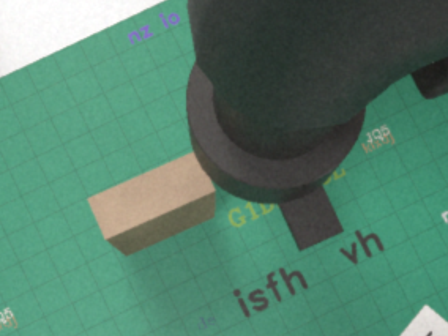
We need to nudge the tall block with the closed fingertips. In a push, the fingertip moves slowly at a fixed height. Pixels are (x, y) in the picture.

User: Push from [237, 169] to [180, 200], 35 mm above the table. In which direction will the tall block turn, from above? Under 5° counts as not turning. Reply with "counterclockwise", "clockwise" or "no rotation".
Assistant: no rotation
